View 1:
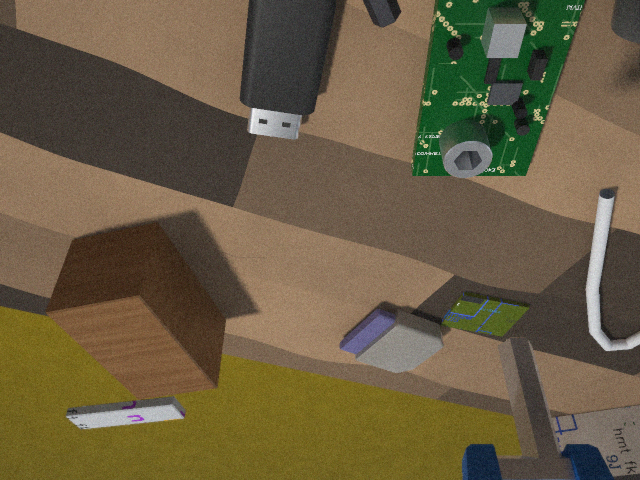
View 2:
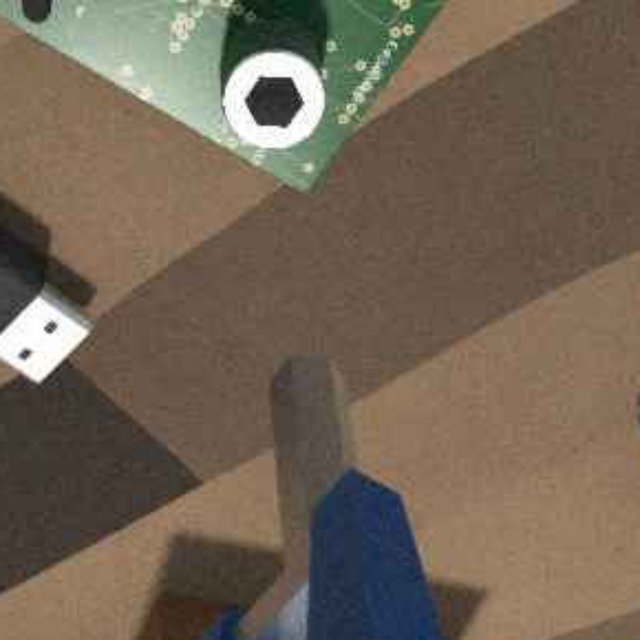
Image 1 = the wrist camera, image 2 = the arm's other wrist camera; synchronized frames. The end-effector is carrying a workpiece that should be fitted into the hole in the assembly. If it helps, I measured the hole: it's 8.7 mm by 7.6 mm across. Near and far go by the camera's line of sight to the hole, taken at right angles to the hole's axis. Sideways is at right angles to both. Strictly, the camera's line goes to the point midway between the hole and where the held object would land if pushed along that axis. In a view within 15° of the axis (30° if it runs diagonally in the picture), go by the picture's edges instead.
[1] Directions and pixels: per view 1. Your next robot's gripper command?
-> It's lined up and straight, so slide it straight in.
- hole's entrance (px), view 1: [467, 160]
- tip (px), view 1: [514, 344]
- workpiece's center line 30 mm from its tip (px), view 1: [546, 473]
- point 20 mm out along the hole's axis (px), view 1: [479, 206]
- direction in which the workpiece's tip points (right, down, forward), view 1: [0.00, -0.74, 0.67]
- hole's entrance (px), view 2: [274, 102]
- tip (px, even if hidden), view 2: [306, 380]
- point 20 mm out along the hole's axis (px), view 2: [282, 170]
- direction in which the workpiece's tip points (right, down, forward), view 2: [-0.07, -0.68, 0.73]
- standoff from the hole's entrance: 66 mm
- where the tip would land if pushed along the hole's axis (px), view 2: [272, 101]
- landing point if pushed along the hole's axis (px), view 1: [467, 160]
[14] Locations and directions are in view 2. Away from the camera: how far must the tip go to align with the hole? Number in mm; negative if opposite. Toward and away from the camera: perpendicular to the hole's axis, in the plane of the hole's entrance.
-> 0
